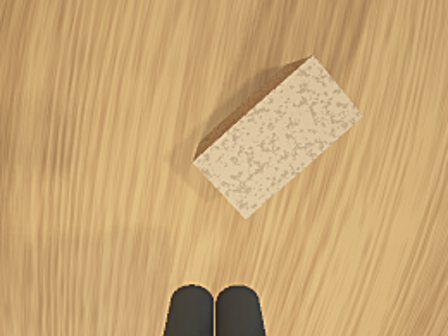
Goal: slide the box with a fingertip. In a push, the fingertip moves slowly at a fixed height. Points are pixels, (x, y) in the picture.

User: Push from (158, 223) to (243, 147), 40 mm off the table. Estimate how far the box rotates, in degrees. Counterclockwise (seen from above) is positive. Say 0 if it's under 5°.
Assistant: 0
